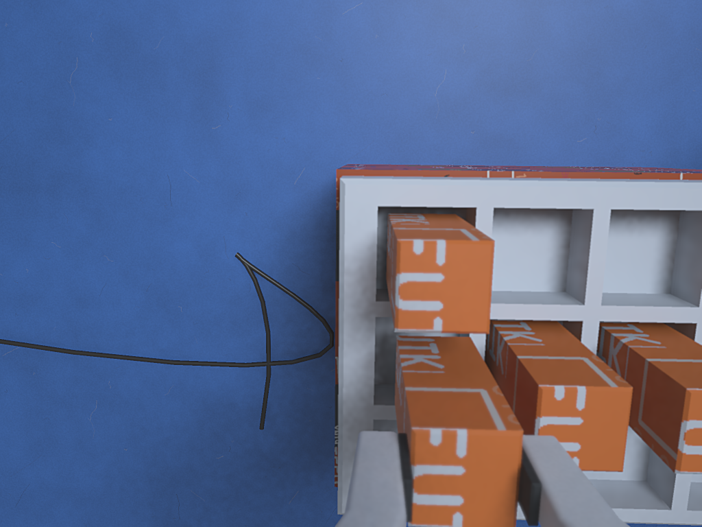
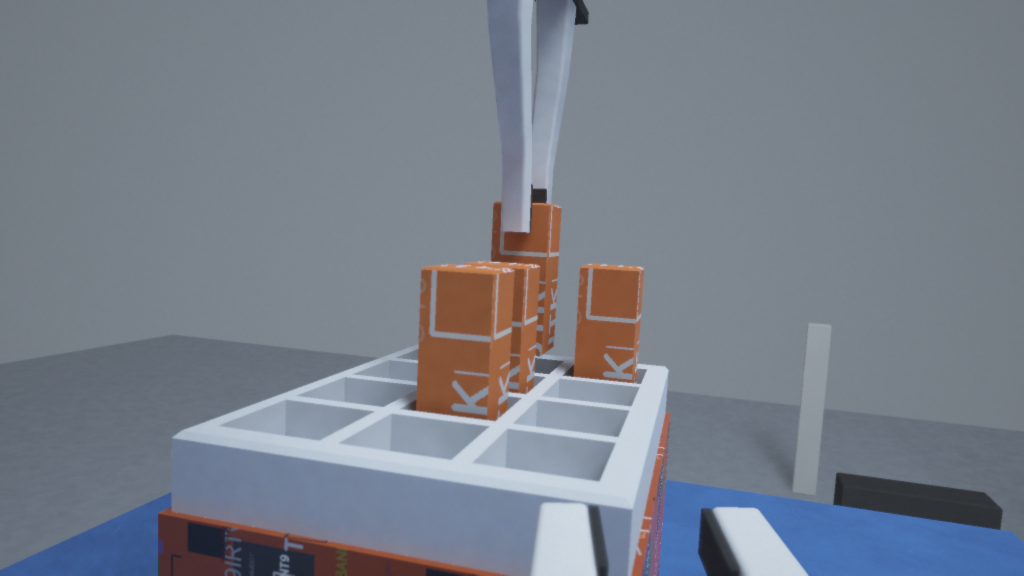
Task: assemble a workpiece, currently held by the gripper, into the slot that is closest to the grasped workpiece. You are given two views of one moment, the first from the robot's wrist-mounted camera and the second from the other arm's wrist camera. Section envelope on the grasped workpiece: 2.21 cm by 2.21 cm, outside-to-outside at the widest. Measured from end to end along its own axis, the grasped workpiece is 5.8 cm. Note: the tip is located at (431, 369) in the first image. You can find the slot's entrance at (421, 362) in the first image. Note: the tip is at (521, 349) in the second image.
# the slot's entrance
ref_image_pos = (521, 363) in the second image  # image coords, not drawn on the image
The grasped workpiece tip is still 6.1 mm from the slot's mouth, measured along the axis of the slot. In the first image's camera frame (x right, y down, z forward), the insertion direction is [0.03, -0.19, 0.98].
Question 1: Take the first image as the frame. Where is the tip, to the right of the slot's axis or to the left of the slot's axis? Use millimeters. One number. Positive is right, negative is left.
2.6
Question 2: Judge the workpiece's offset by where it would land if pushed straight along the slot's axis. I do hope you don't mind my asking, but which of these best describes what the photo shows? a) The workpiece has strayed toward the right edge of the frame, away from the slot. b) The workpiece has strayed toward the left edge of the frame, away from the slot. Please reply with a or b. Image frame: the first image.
a
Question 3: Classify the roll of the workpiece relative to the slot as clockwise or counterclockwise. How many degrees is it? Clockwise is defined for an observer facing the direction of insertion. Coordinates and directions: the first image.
0.0°
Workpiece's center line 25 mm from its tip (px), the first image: (442, 406)
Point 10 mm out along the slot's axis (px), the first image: (424, 375)
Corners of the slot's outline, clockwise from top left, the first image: (375, 316), (470, 318), (465, 407), (373, 405)
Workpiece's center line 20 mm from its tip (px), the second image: (523, 300)
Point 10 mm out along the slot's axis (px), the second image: (522, 339)
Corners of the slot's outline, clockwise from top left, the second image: (475, 366), (497, 354), (564, 361), (549, 374)
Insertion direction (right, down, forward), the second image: [-0.05, 0.99, 0.10]
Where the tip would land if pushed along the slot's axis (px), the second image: (520, 364)
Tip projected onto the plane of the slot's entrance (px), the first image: (429, 362)
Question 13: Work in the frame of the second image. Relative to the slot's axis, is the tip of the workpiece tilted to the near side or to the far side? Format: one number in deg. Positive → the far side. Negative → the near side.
-0.1
